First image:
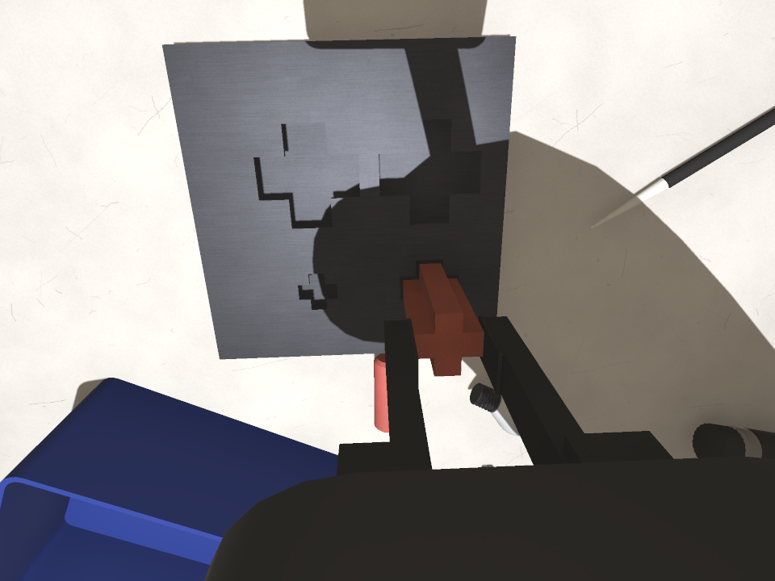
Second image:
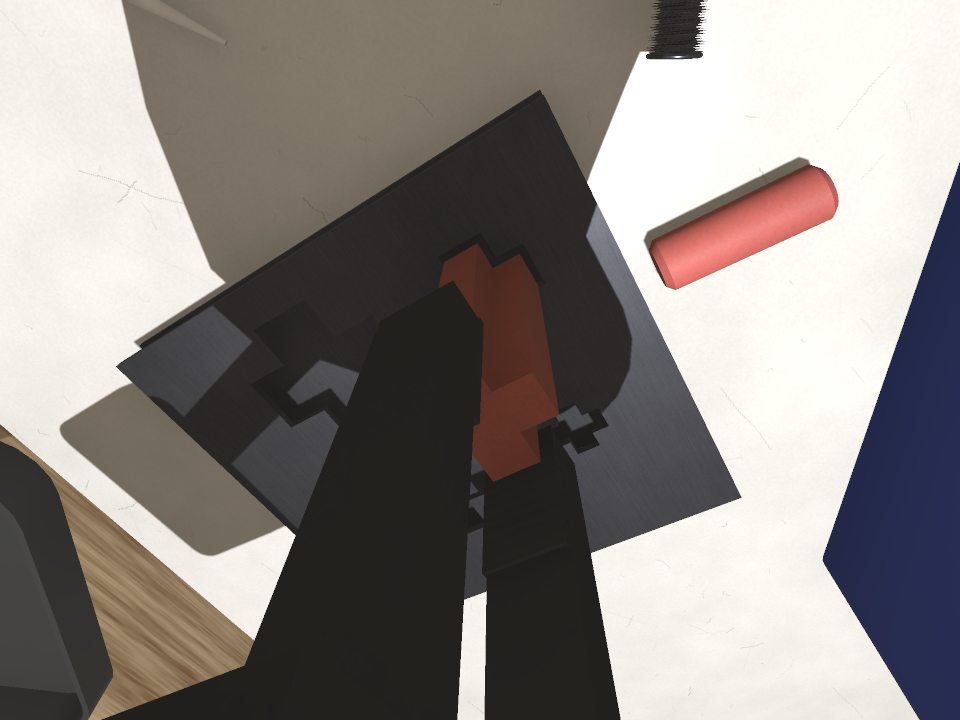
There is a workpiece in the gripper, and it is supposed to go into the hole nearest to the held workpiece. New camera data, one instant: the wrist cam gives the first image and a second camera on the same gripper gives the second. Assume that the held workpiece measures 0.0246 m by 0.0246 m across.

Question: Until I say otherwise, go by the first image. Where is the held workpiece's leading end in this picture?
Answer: (429, 288)
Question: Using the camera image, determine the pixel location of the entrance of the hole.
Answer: (429, 288)
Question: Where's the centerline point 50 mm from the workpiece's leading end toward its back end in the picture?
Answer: (446, 339)
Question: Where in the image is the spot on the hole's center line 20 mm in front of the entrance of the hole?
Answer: (434, 304)
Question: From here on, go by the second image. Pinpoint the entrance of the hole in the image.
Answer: (487, 289)
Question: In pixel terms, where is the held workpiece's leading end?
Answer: (486, 292)
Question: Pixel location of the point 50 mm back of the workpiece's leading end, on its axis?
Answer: (482, 407)
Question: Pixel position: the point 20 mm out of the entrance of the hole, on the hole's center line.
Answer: (486, 325)
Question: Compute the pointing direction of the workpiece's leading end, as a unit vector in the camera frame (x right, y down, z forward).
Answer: [0.02, -0.51, 0.86]
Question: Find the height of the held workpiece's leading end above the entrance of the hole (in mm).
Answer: 2 mm
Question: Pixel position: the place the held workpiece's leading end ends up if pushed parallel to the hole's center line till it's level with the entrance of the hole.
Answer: (486, 290)
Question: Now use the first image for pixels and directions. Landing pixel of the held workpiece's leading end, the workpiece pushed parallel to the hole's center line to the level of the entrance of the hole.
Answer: (429, 287)
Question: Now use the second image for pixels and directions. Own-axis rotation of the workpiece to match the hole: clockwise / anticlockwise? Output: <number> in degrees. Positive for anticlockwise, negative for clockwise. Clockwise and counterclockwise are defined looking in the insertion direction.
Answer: 0
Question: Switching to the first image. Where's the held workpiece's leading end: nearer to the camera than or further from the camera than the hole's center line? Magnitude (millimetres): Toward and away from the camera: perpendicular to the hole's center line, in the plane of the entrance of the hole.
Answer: 0 mm
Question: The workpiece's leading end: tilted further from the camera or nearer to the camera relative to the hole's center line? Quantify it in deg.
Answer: 0 degrees
